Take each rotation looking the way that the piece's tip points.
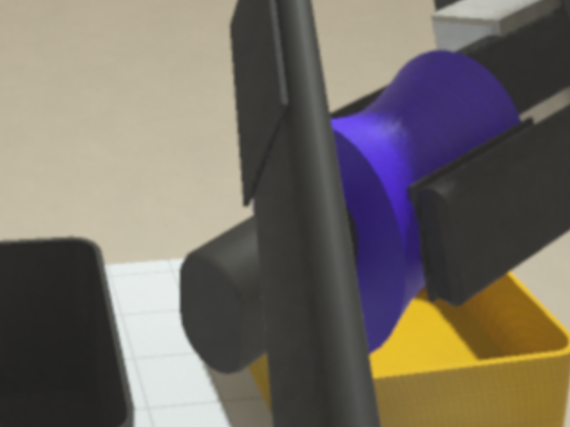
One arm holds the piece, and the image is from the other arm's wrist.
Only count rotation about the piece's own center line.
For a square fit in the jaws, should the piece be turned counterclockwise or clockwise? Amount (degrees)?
clockwise, 15 degrees
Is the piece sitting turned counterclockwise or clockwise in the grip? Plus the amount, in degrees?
counterclockwise, 15 degrees
